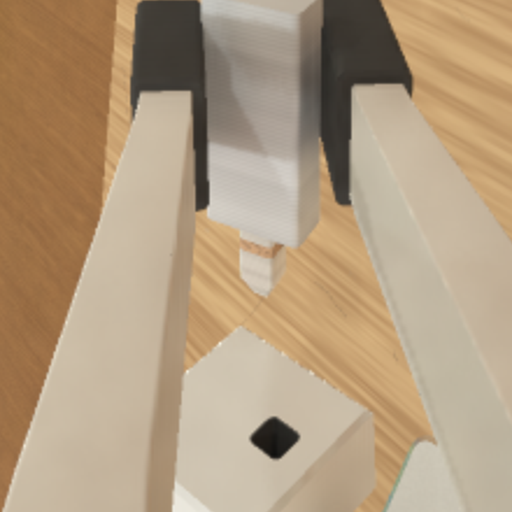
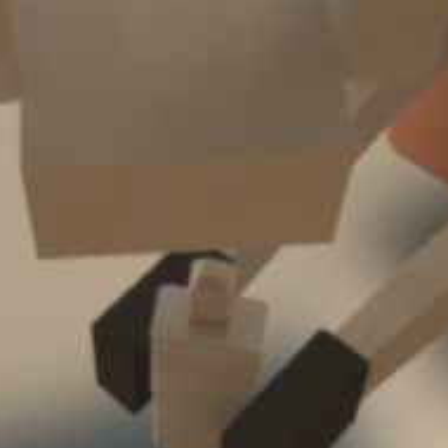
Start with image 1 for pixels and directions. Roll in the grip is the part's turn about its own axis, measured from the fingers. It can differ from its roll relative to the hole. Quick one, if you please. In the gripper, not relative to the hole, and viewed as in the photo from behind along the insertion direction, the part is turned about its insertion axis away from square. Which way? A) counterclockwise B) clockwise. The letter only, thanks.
B

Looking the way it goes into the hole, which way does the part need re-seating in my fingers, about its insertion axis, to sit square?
Counterclockwise

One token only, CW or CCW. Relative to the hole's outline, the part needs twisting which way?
CW

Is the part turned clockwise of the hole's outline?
No.

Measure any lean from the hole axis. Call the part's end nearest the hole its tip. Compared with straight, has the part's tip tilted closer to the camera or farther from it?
Closer to the camera.

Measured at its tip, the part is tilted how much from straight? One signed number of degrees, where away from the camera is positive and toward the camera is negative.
-3.3°

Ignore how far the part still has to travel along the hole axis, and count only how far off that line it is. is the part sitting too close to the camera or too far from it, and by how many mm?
too far from the camera, 1 mm

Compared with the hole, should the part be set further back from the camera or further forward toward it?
Further forward

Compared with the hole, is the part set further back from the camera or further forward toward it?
Further back

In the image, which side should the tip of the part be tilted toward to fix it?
Right
